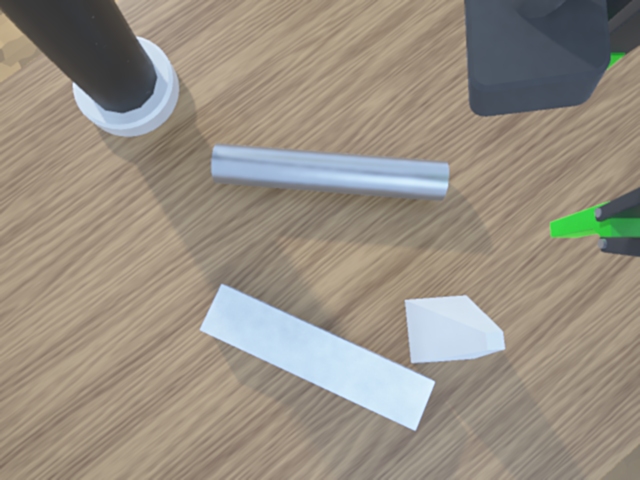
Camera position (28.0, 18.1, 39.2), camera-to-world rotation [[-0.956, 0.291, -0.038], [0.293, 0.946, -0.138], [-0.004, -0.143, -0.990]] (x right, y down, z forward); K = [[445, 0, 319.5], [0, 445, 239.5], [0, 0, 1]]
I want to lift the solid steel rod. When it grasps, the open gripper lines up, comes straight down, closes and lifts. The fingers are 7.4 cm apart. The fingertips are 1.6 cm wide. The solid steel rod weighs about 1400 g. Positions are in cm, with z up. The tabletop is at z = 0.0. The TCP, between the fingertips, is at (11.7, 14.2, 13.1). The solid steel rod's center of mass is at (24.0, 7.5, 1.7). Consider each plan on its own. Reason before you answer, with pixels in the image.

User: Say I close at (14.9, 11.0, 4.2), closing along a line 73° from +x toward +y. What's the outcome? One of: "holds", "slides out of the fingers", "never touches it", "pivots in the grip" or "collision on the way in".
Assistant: Open fingertips: (447, 127) and (452, 216)
Their height above the table: 4.2 cm
Way in: clear.
Between the pads: nothing. They close 0.7 cm short of it.
Answer: never touches it

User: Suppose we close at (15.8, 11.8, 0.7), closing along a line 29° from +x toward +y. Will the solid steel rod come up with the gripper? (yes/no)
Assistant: Open fingertips: (403, 223) and (459, 165)
Their height above the table: 0.7 cm
Way in: clear.
The fingers overlap it by 2.7 cm from their tips.
They meet a corner or a slope.
That's too steep for friction to hold.
Answer: no
